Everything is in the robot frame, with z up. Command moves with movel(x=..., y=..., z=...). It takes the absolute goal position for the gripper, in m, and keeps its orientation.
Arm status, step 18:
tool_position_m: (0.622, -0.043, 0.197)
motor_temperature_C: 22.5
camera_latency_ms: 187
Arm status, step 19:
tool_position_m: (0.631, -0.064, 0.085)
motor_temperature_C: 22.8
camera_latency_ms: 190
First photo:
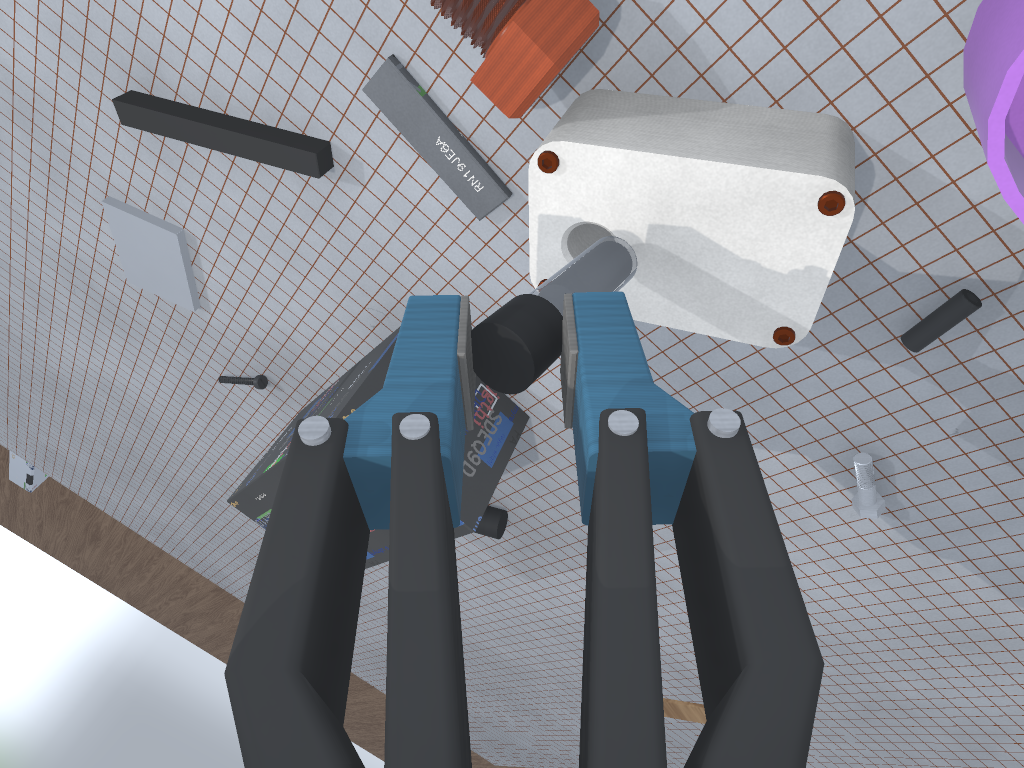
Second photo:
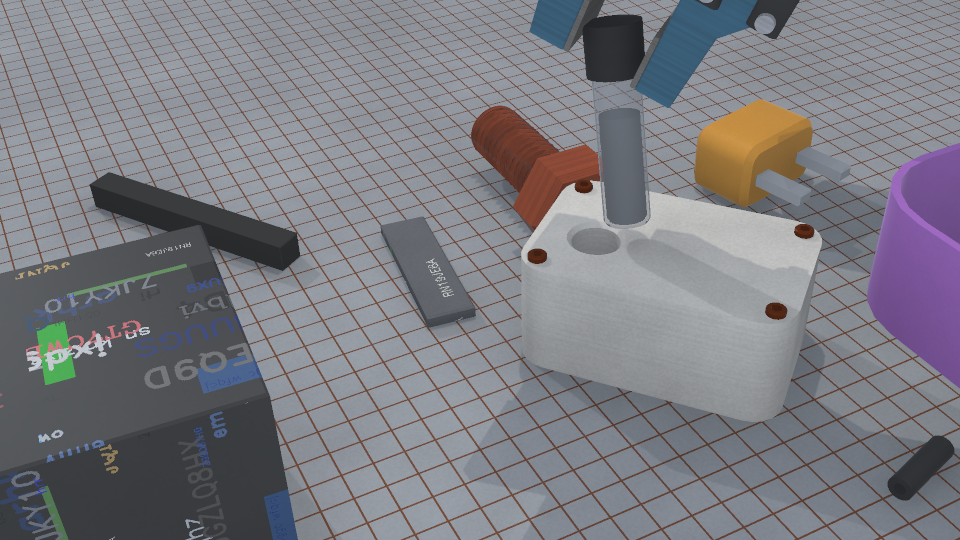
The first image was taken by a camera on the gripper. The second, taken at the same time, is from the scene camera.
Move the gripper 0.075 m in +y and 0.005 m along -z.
movel(x=0.631, y=0.011, z=0.080)
